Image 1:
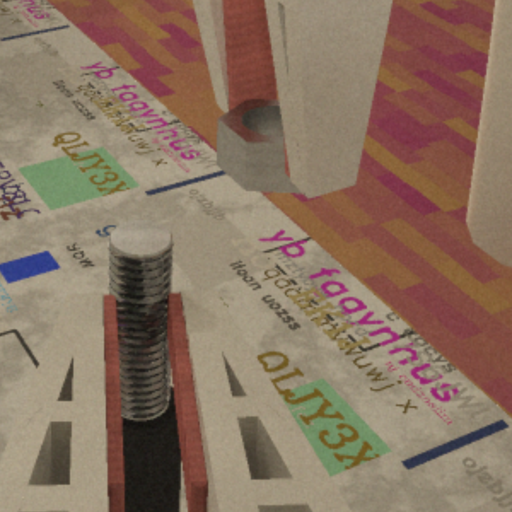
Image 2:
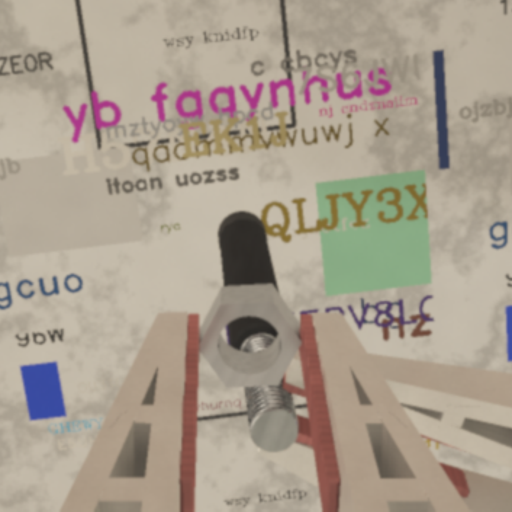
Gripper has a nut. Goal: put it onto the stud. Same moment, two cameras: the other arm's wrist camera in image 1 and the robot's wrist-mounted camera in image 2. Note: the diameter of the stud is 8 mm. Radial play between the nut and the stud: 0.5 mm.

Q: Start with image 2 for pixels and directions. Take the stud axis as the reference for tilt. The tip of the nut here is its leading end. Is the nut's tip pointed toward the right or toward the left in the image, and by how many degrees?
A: Toward the right, 4°

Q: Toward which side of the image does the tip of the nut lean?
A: Right

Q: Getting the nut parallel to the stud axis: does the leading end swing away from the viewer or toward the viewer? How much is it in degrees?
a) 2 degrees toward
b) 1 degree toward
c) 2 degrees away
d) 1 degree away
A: a
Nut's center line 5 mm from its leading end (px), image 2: (249, 339)
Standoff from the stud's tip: 2.9 mm
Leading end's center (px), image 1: (274, 169)
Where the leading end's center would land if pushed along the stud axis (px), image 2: (248, 316)

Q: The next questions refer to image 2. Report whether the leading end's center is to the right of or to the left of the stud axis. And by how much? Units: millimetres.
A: Left, 1.2 mm
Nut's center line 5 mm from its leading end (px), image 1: (276, 133)

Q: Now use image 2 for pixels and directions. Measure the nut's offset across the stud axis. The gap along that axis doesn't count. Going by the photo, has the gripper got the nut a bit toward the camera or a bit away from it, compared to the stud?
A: A bit toward the camera, 20.1 mm.

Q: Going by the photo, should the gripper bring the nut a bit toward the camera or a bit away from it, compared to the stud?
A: A bit away from the camera, 20.1 mm.
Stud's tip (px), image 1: (140, 237)
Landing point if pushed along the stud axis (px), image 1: (273, 188)
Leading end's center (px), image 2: (249, 324)
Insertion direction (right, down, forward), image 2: [-0.04, -0.27, 0.96]
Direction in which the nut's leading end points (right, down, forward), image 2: [0.03, -0.25, 0.97]
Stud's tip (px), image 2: (274, 431)
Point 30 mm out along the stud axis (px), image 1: (141, 4)
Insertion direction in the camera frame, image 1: [0.00, 0.87, 0.50]

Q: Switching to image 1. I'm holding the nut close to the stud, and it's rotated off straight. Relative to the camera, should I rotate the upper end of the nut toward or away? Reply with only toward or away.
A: toward

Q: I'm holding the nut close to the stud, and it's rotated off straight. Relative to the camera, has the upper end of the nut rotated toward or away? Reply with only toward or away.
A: away
